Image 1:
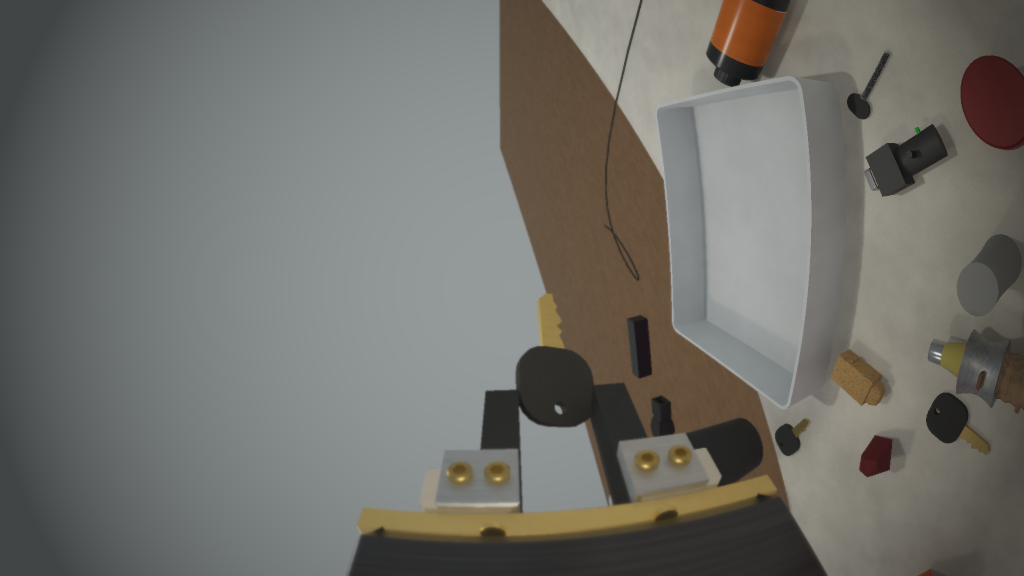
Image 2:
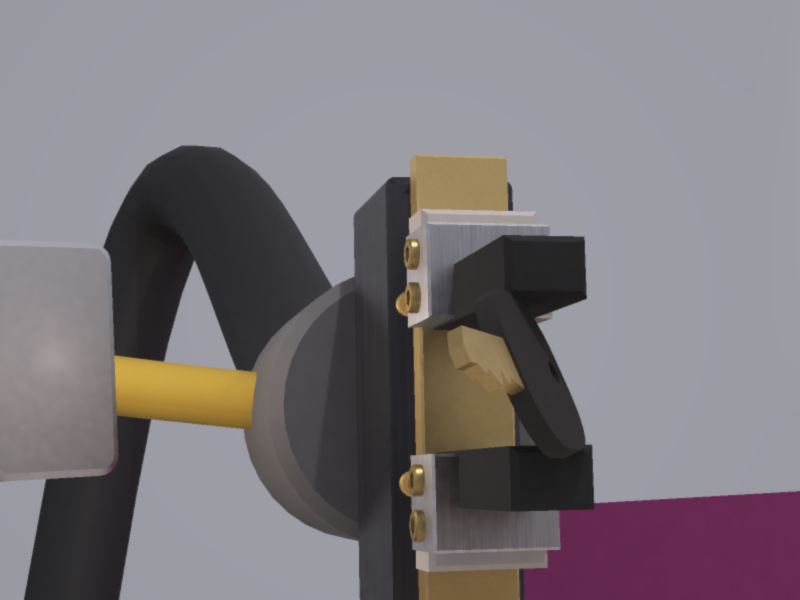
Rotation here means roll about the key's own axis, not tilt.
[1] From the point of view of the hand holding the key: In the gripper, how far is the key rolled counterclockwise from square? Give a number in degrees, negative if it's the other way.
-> -22
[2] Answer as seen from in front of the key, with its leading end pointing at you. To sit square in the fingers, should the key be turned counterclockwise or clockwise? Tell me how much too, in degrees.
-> 22° clockwise
